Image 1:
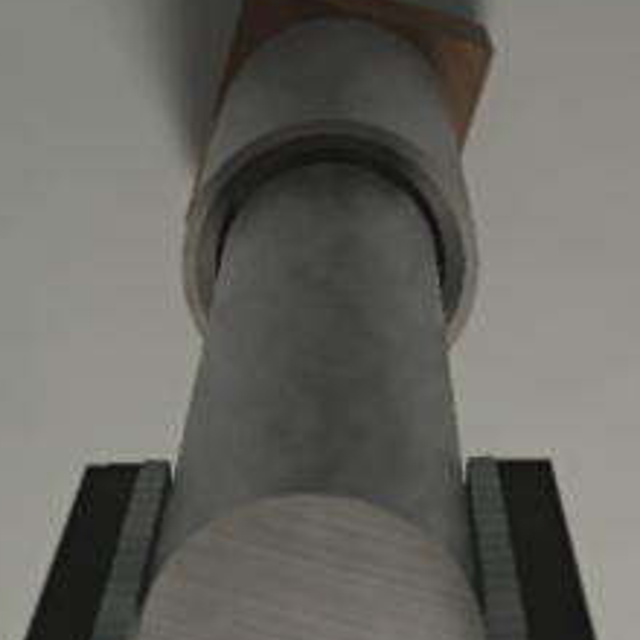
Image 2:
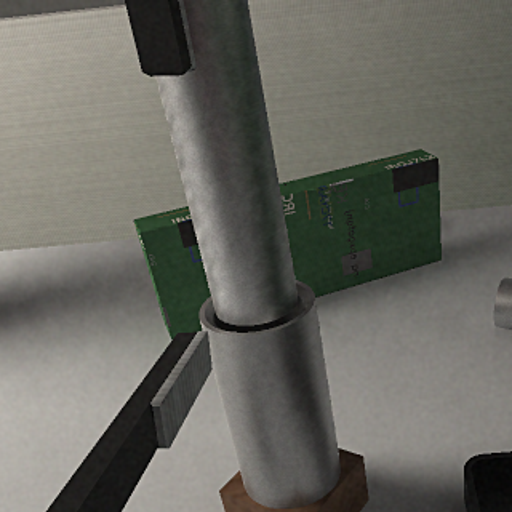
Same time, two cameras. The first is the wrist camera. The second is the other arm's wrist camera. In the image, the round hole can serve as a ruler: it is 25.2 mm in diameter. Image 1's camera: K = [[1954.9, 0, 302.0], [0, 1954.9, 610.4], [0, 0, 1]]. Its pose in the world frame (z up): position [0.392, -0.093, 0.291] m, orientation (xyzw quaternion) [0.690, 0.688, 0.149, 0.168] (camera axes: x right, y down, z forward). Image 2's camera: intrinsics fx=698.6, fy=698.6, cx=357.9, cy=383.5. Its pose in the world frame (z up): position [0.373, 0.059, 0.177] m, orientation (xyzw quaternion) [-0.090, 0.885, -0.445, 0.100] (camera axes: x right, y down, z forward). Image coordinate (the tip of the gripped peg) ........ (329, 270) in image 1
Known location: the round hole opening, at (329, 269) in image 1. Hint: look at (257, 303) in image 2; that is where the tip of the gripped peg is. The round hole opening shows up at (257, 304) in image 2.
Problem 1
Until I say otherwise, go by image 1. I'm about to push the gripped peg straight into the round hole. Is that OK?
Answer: Yes. It's lined up and straight, so push it straight in.
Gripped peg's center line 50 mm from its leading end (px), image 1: (321, 436)
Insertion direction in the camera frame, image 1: [0.03, -0.44, 0.90]
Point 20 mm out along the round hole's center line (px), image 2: (243, 237)
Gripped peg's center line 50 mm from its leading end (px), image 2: (217, 118)
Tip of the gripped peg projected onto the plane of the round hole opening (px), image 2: (257, 304)
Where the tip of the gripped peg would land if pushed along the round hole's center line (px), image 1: (329, 269)
